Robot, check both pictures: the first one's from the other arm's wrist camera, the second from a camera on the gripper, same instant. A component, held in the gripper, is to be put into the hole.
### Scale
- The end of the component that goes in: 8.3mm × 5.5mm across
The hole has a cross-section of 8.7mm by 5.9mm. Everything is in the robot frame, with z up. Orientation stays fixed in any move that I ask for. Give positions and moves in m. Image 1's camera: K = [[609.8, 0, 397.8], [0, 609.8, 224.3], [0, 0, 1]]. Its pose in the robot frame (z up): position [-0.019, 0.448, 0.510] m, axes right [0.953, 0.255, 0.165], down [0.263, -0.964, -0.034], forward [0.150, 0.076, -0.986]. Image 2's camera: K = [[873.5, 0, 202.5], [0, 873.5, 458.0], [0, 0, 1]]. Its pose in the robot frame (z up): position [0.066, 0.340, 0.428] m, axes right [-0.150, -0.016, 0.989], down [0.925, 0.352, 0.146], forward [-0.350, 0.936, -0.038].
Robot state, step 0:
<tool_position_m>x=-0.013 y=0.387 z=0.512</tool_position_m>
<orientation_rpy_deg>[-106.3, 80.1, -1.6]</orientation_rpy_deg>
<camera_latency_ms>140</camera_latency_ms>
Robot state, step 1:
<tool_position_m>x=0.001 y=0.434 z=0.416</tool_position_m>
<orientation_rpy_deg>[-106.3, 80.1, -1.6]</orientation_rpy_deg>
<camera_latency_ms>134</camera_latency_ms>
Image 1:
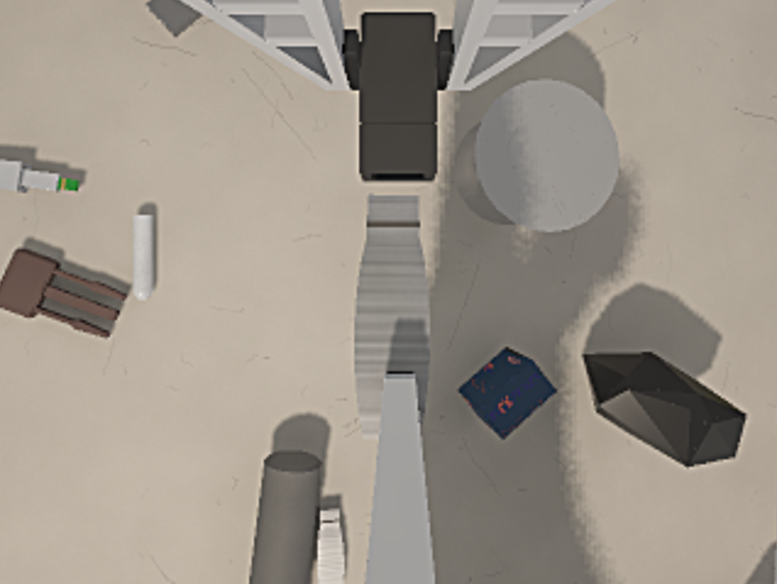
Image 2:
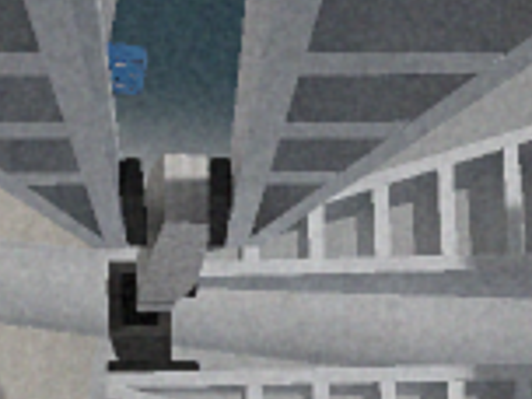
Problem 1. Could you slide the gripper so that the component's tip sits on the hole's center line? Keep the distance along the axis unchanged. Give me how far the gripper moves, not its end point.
x=0.001 y=0.000 z=-0.002
